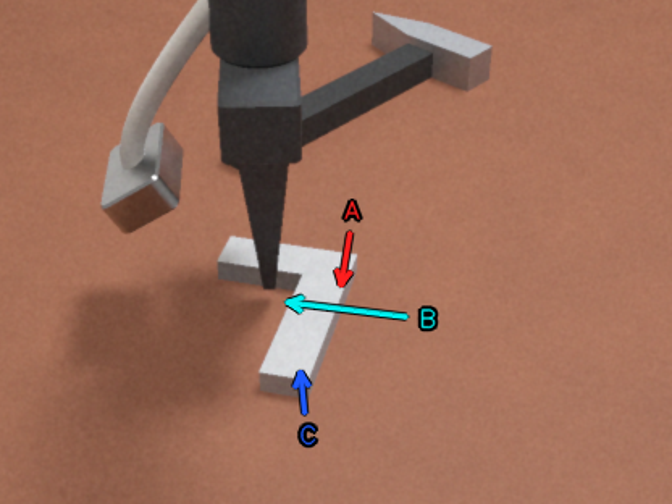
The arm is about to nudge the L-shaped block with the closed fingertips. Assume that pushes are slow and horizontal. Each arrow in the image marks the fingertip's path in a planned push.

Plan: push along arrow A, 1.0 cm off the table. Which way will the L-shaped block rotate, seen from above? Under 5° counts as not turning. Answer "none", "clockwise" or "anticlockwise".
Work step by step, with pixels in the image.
The push goes from (349, 233) to (341, 284).
In the image, it goes mostly down.
The center of mass is at (296, 300).
The push's line passes right of the center of mass.
Pushing down, right of the center of mass, turns it clockwise.
Answer: clockwise
